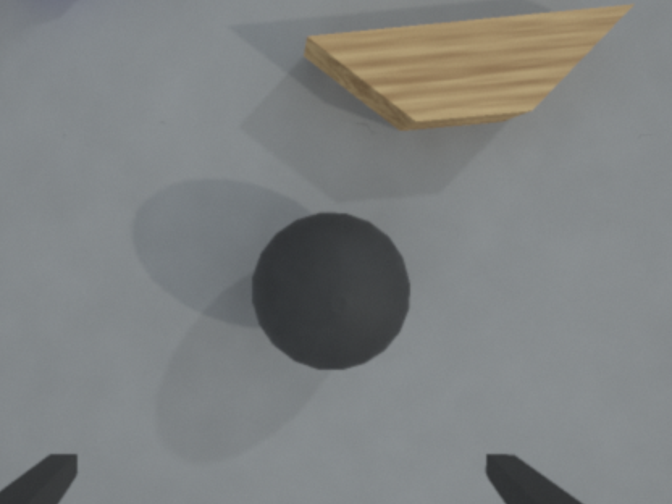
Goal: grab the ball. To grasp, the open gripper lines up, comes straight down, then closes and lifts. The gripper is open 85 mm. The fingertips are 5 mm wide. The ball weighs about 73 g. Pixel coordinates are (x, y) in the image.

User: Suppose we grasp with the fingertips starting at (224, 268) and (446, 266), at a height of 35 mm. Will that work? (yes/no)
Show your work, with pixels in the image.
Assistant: Way in: clear.
The fingers overlap it by 25 mm from their tips.
Width at the pads: 57 mm
Once gripped, the pads press on it about 20° from head-on.
Weight: about 73 g
Center of mass: (329, 290), 10 mm horizontally from the middle of where it's gripped
The pads can hold that.
Answer: yes
